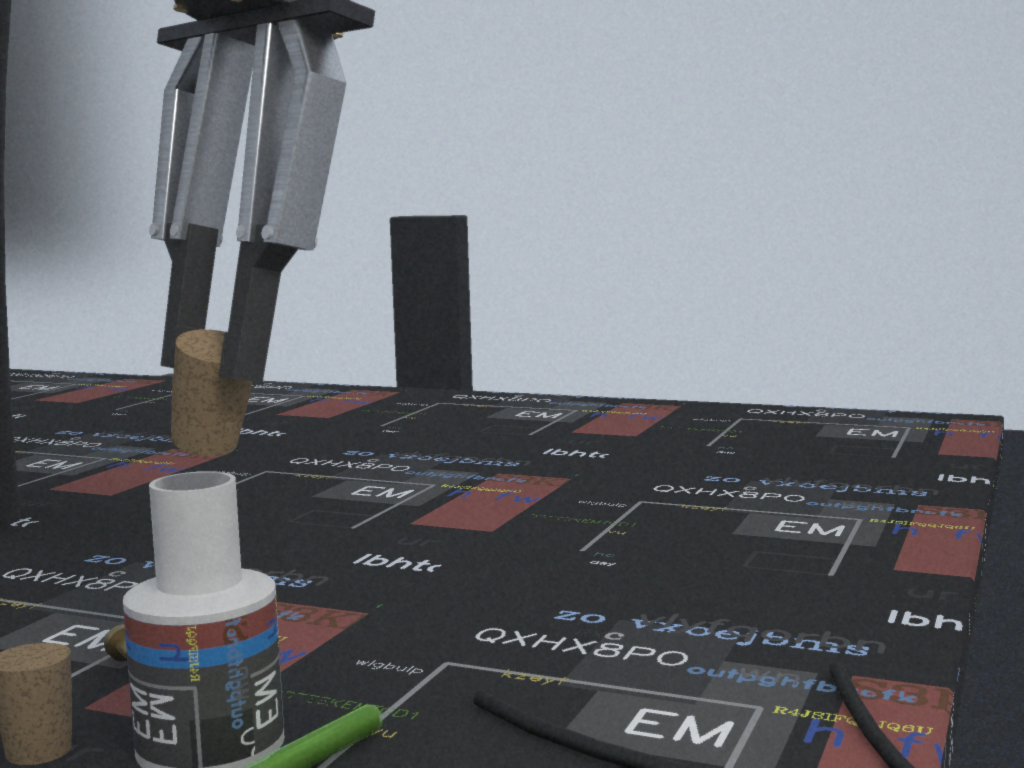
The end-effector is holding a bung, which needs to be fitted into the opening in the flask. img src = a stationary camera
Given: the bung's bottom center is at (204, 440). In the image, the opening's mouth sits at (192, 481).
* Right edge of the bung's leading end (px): (237, 442)
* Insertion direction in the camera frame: [0.03, 0.99, 0.16]
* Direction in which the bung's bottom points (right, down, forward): [-0.22, 0.90, 0.38]
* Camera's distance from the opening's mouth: 46.8 cm
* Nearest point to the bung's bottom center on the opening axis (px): (189, 438)
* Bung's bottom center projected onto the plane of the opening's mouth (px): (207, 483)
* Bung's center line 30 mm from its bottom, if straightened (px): (198, 356)
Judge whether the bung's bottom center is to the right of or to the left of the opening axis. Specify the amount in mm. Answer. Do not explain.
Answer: Right, 5.0 mm
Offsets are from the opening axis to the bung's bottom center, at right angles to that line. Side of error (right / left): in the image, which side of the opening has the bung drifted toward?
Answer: Right
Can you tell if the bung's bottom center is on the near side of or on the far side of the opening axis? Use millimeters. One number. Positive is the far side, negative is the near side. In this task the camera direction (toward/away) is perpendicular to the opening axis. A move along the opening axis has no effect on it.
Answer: -5.9
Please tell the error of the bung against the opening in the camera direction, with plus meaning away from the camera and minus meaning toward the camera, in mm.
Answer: -5.9 mm
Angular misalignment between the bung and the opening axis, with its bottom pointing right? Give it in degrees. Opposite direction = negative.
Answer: -10.1
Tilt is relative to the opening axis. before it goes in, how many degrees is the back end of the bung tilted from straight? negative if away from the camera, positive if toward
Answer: +16.9°
